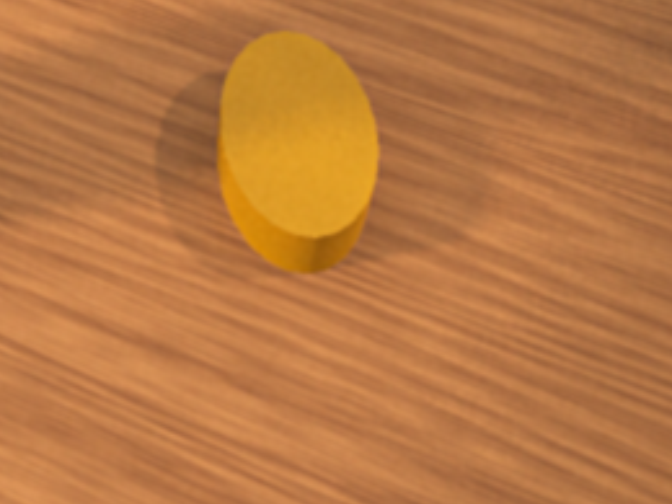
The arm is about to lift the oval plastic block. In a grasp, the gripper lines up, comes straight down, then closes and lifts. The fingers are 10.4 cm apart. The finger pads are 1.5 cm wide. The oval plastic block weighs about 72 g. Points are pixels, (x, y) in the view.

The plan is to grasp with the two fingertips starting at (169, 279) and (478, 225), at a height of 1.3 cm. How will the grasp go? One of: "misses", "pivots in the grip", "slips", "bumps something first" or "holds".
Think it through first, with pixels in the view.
Way in: clear.
The fingers overlap it by 0.8 cm from their tips.
They meet a corner or a slope.
That's too steep for friction to hold.
Answer: slips
